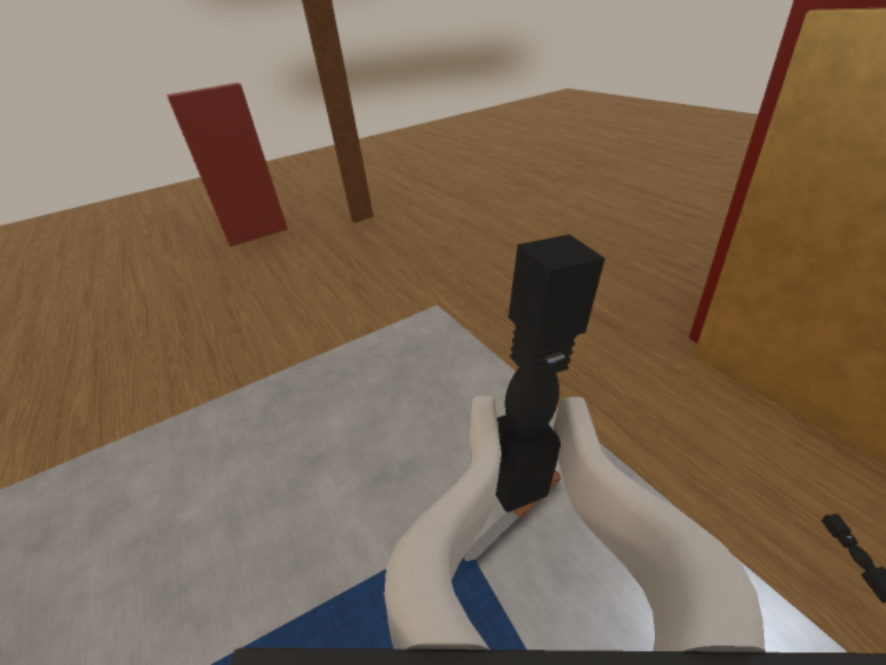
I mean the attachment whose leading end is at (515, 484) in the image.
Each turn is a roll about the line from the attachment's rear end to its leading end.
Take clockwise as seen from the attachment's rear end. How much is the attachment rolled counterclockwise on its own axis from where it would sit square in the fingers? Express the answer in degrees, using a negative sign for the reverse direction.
23.6

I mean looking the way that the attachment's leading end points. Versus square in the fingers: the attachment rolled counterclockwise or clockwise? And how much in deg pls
23.6° counterclockwise

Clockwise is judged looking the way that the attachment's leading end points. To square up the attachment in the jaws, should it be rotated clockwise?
yes

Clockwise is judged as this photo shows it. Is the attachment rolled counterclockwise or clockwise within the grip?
counterclockwise
